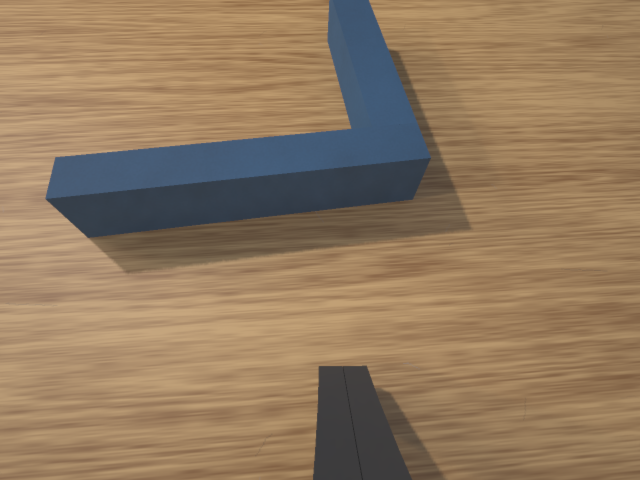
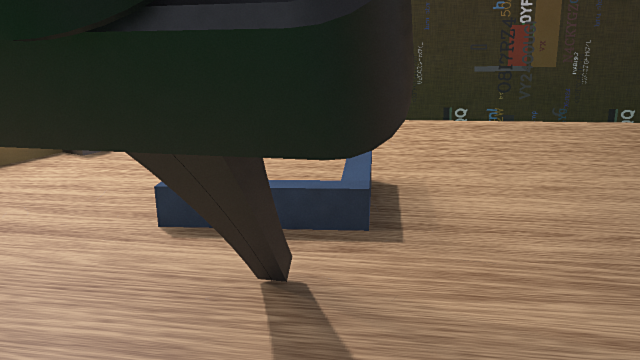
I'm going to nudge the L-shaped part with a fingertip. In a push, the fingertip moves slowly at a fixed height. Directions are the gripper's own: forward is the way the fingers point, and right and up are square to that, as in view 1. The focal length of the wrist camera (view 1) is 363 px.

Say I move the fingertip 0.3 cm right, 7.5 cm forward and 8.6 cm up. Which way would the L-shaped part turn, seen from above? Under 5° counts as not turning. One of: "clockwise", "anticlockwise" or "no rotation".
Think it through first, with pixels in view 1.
The push goes from (341, 382) to (337, 111).
In view 1, it goes mostly up.
The center of mass is at (304, 130). Projected to the push's height, it's at (304, 144).
The push's line passes right of the center of mass.
Pushing up, right of the center of mass, turns it counterclockwise.
Answer: anticlockwise

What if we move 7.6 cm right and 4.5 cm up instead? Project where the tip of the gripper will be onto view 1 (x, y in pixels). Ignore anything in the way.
(616, 235)

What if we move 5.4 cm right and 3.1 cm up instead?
(531, 284)

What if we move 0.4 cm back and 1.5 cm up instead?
(344, 343)
